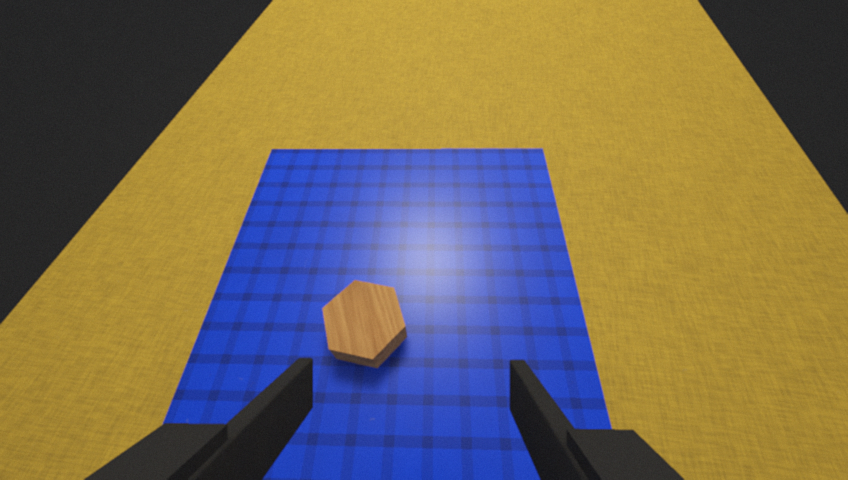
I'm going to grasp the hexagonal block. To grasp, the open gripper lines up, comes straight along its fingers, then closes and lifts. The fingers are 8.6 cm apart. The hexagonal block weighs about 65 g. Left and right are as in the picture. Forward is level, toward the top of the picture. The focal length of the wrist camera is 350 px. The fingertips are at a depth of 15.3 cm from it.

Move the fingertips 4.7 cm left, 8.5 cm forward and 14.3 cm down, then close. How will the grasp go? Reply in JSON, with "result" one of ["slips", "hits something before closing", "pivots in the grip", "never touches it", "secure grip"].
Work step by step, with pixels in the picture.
Open fingertips: [323, 321] and [416, 321]
Their height above the table: 1.3 cm
Way in: clear.
The fingers overlap it by 2.7 cm from their tips.
Width at the pads: 7.4 cm
Once gripped, the pads press on it head-on.
Weight: about 65 g
Center of mass: [365, 322]
The pads can hold that.
Answer: {"result": "secure grip"}
